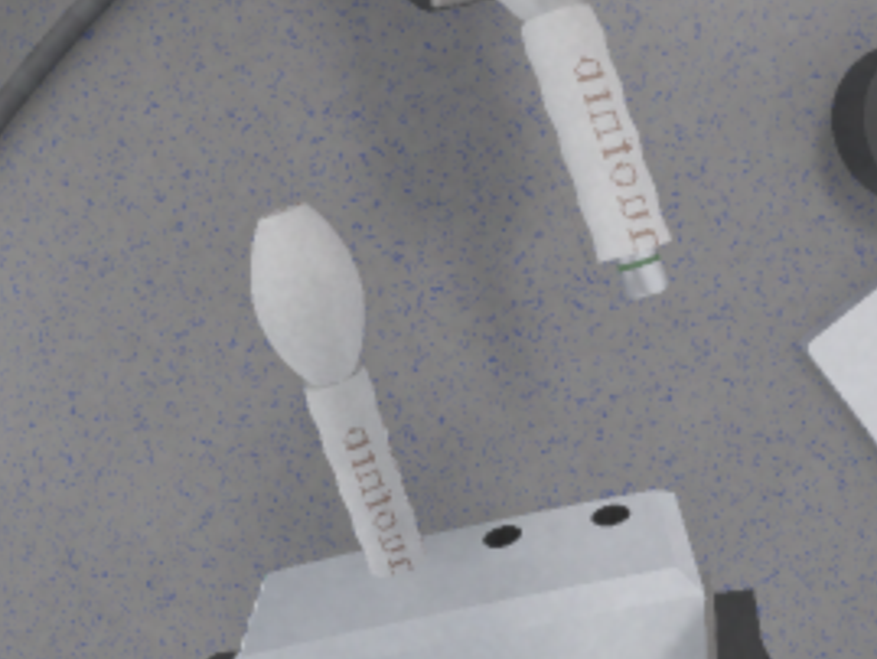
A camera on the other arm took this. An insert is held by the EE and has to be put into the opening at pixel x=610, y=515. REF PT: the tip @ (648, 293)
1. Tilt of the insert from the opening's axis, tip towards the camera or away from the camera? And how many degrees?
11.4 deg towards

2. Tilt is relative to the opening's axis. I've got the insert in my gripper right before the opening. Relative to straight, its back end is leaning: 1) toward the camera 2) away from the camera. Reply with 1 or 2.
2

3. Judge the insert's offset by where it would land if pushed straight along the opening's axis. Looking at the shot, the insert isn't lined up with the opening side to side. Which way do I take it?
Left

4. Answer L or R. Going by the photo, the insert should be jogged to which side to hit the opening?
L

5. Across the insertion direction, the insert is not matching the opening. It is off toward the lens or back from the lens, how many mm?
Toward the lens, 5 mm.

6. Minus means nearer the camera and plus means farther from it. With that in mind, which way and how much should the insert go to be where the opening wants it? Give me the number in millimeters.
+5 mm

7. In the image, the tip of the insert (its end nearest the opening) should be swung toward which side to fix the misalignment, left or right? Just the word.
left
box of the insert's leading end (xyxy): [630, 287, 667, 299]
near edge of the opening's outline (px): (611, 526)
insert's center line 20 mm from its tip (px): (588, 111)
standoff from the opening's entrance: 29 mm
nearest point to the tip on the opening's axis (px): (569, 291)
